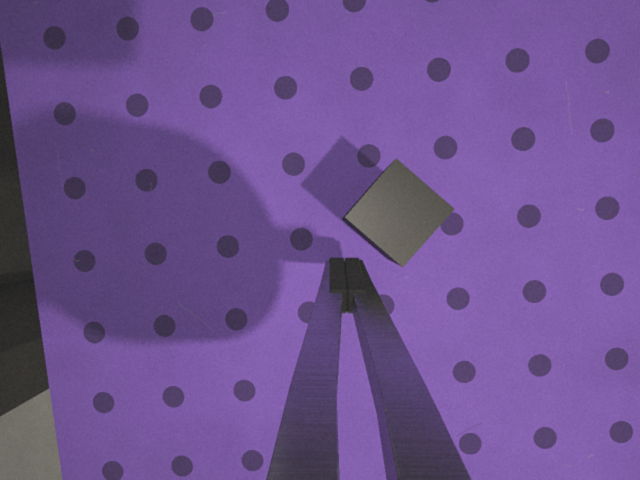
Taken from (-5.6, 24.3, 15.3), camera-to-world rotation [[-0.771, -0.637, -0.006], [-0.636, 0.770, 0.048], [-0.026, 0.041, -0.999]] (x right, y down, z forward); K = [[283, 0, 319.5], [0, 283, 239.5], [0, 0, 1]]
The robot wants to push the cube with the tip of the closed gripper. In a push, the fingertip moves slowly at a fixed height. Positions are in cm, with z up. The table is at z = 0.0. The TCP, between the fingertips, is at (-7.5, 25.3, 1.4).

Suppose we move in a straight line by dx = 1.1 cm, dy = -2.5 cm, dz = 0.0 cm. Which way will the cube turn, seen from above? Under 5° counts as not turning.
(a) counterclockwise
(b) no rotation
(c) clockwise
c

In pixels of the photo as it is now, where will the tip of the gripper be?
(359, 213)

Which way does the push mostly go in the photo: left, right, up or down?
up

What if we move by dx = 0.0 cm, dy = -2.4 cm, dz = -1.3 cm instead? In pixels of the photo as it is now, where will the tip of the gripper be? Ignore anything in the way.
(371, 230)
